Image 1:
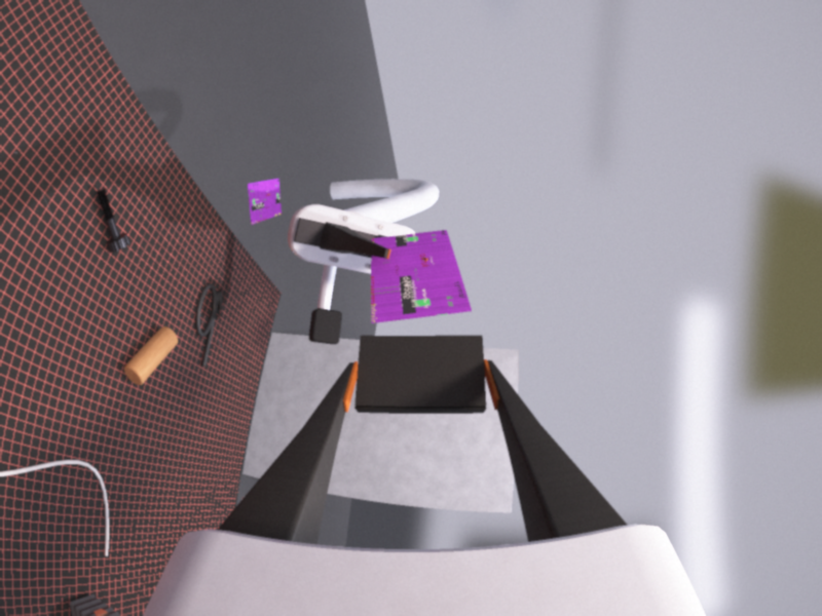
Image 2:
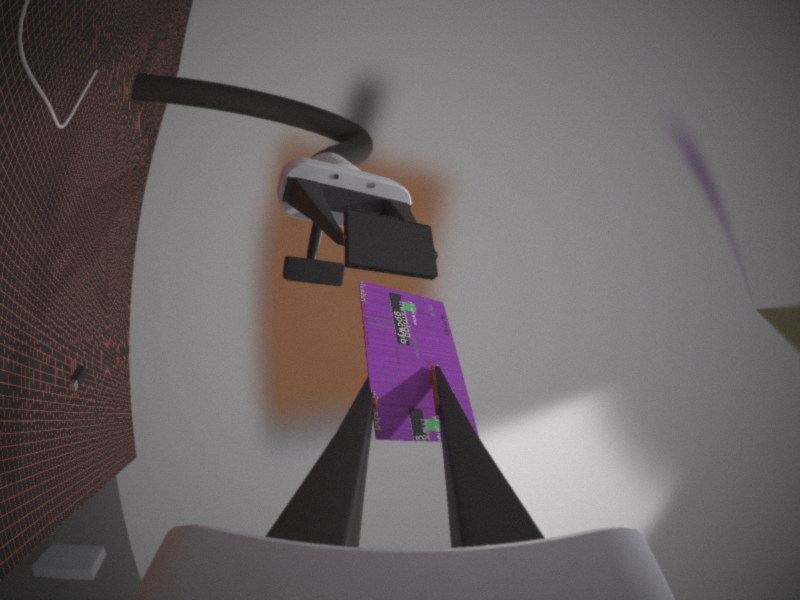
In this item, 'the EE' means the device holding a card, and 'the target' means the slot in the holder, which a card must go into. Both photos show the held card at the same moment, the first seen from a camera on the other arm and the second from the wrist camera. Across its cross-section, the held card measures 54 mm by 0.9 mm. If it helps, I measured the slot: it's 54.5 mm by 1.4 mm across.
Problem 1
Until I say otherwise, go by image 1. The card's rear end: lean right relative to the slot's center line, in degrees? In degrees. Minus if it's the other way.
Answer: -6
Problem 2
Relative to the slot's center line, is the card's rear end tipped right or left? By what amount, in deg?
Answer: left, 6°
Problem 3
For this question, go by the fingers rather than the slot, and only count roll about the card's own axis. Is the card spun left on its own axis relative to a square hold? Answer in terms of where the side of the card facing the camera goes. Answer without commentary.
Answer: yes
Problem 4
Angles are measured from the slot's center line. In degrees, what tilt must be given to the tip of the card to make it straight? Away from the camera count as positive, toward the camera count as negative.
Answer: +20°
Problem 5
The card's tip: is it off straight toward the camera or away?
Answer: Toward, by 20°.
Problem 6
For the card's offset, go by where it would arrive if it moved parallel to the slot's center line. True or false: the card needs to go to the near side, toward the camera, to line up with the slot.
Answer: True
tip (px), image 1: (421, 317)
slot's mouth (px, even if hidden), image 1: (421, 337)
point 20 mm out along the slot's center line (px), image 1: (421, 302)
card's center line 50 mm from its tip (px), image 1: (413, 263)
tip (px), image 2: (403, 291)
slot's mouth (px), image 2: (394, 272)
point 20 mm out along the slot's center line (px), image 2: (397, 304)
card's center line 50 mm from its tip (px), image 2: (418, 370)
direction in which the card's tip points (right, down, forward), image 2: [-0.14, -0.76, 0.64]
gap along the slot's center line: 15.6 mm
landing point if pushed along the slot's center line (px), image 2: (400, 266)
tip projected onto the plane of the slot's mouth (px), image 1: (421, 344)
